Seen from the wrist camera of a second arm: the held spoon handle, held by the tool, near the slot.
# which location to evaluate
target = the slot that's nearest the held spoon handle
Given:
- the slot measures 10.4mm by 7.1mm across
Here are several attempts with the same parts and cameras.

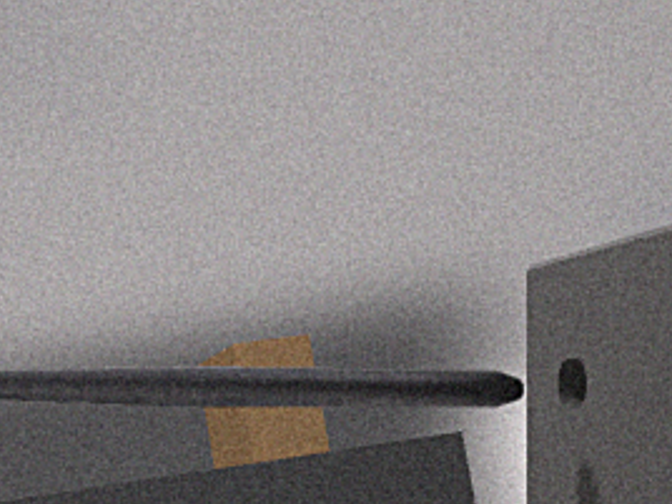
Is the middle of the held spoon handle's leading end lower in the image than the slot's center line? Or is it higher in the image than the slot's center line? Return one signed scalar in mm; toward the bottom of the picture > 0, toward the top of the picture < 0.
1
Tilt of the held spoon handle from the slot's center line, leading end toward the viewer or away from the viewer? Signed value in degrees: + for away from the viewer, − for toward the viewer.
16
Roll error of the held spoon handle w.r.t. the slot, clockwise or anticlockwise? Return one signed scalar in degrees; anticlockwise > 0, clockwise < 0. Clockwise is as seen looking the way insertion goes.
2
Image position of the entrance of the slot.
(571, 383)
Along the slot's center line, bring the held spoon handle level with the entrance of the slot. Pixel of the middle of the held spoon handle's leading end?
(577, 389)

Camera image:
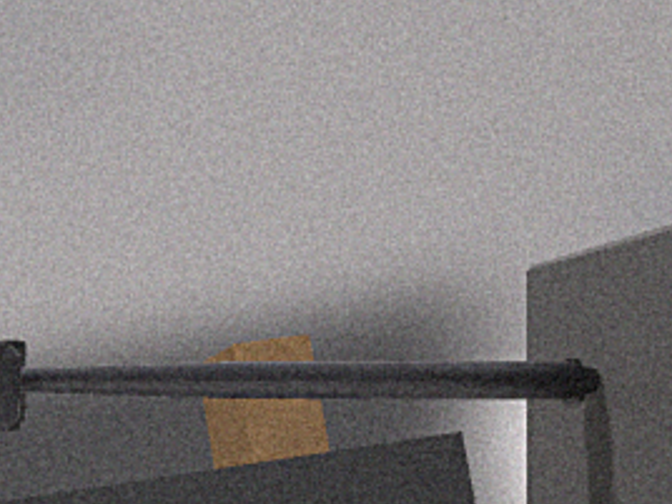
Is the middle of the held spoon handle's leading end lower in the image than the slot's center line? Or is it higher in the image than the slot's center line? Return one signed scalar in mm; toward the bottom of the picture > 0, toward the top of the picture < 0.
0
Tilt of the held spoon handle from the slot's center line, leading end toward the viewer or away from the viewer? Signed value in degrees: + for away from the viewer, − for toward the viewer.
-3
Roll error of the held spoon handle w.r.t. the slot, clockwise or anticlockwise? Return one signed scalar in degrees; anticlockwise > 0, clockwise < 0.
-2
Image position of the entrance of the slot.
(571, 383)
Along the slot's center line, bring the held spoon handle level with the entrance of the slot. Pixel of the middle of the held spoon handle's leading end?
(594, 380)

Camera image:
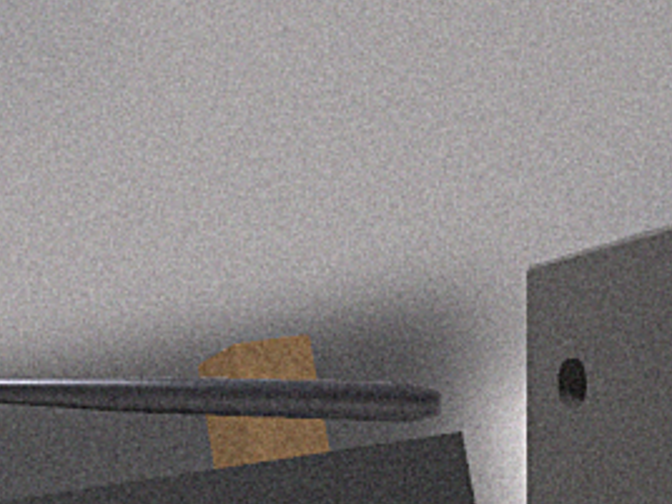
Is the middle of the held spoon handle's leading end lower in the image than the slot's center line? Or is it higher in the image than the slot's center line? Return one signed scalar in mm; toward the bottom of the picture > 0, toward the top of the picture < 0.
3
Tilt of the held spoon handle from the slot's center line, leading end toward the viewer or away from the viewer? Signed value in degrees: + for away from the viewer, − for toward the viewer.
-22
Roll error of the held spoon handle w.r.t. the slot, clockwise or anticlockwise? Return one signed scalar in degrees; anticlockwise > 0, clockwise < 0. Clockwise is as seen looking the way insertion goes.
10
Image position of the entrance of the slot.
(571, 383)
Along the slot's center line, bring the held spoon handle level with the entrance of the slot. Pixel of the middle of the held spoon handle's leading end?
(580, 403)

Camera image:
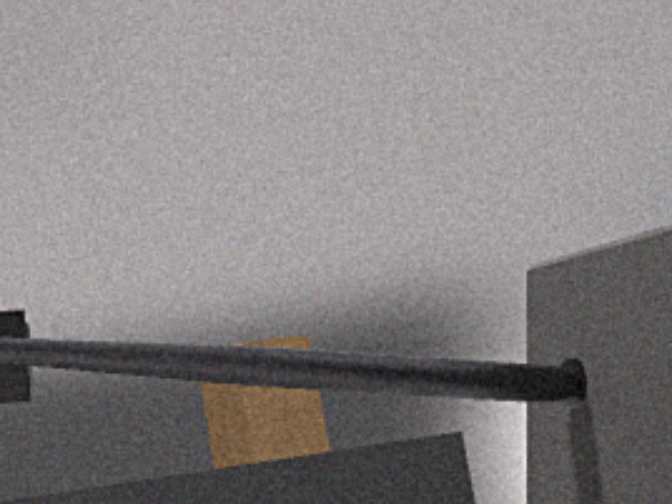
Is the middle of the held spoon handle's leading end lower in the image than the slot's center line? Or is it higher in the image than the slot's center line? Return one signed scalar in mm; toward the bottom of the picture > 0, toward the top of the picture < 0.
0
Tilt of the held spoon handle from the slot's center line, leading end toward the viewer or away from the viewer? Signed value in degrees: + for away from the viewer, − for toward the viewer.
11
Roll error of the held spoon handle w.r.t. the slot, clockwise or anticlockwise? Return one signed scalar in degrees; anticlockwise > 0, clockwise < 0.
2
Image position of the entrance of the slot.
(571, 383)
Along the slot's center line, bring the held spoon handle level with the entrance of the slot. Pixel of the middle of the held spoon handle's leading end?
(575, 385)

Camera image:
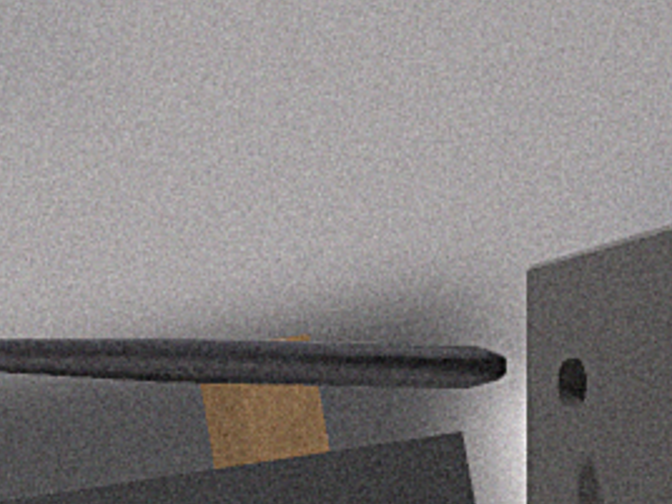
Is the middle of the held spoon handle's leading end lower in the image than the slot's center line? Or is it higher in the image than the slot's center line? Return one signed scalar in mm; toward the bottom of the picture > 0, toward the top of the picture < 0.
-2
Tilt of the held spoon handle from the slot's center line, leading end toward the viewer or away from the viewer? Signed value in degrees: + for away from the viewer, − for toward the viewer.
7
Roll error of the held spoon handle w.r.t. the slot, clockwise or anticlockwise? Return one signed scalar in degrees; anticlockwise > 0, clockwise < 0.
15
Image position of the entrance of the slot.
(571, 383)
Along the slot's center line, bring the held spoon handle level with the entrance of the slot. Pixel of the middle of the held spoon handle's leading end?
(579, 368)

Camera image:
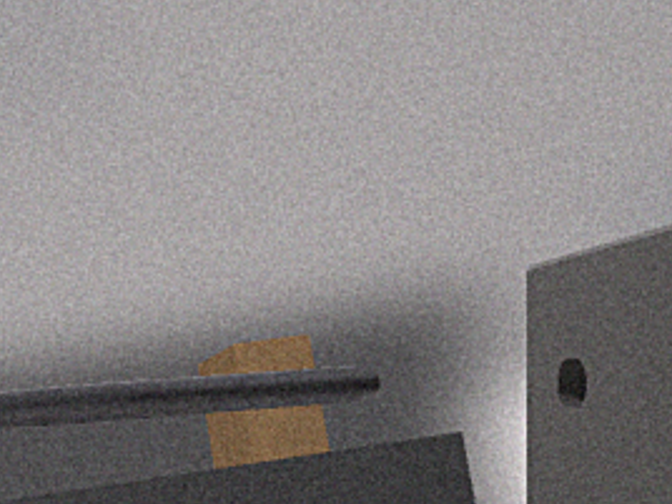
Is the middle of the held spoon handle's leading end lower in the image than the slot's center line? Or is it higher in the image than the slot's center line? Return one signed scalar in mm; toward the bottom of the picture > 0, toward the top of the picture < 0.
0
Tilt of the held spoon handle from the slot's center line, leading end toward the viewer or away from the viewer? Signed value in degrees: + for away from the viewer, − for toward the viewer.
16
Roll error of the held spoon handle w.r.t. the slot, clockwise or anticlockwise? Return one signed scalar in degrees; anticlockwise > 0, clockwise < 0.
0
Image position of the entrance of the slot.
(571, 383)
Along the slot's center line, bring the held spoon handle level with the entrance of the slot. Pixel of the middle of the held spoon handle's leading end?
(561, 382)

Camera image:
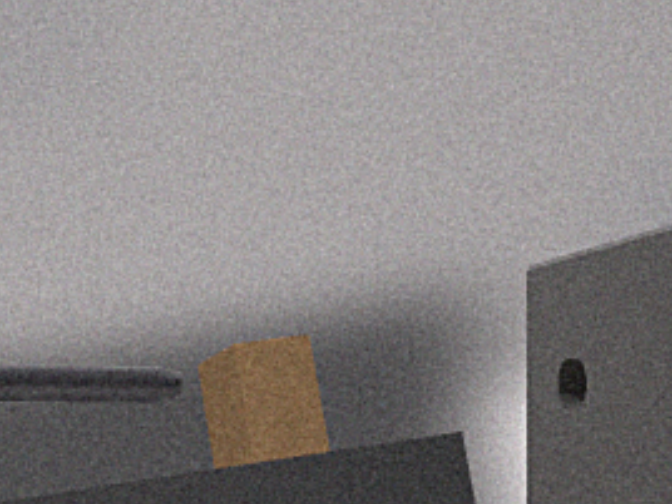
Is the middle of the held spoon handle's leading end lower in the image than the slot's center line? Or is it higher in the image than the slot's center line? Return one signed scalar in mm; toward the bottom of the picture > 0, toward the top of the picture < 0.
0
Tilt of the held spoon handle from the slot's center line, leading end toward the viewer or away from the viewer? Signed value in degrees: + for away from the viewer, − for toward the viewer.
-4
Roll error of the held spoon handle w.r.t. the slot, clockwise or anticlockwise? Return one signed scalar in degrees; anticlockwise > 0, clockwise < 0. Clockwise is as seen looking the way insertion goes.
-8
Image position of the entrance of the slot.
(571, 383)
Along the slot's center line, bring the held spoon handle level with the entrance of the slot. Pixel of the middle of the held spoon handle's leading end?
(543, 384)

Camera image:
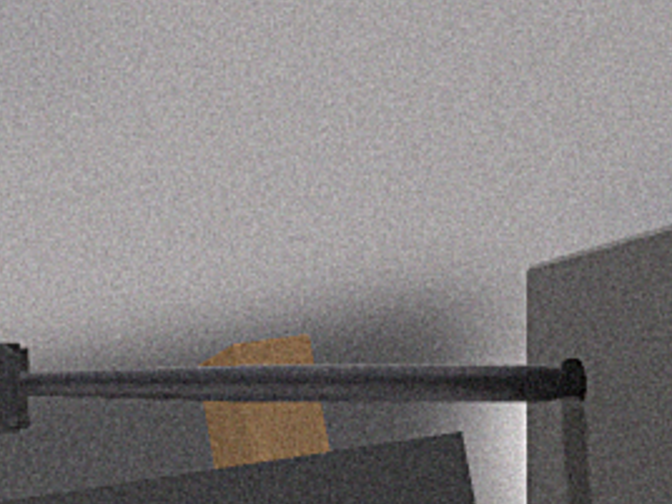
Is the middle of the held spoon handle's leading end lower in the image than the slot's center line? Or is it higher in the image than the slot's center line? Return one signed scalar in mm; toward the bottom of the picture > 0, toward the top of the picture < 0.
0
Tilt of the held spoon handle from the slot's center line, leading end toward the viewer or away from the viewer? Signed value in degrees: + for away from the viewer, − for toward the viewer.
0
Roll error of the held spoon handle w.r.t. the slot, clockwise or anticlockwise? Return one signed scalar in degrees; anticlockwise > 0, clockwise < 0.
0
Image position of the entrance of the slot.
(571, 383)
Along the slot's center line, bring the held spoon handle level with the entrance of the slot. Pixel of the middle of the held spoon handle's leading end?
(571, 383)
